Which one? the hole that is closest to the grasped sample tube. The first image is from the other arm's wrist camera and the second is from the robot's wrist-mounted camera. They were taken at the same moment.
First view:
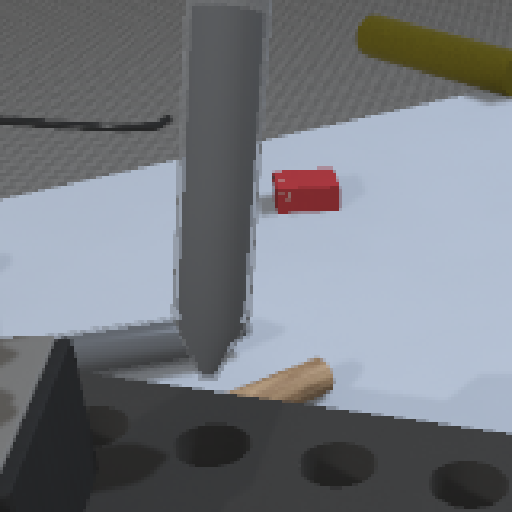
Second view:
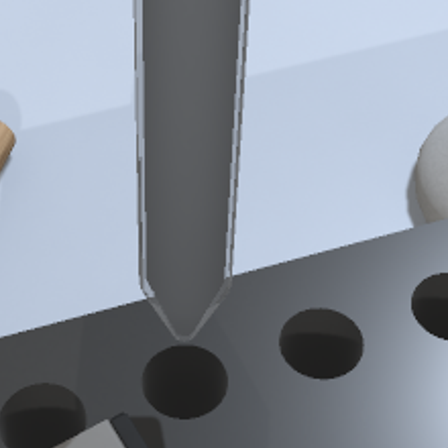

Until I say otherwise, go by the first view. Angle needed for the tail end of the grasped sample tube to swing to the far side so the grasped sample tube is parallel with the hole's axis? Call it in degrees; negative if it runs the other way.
-5

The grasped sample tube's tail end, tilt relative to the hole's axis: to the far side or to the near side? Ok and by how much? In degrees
far side, 5°

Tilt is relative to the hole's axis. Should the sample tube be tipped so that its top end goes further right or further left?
left

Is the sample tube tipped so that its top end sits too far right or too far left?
right

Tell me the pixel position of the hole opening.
(212,445)

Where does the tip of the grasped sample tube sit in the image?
(207,377)

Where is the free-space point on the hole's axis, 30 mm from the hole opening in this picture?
(200,269)

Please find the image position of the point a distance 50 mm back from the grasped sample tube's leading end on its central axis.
(226,41)

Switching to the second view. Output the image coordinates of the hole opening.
(184,381)

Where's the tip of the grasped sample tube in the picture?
(184,333)

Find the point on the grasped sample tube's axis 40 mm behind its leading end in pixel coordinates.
(189,79)

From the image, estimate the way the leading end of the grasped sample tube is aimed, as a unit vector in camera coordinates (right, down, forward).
[-0.03, 0.65, 0.76]

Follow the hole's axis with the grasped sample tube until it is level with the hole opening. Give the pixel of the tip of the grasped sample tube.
(184,381)

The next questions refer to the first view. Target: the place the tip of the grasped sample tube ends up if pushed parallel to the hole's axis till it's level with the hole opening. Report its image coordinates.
(212,444)
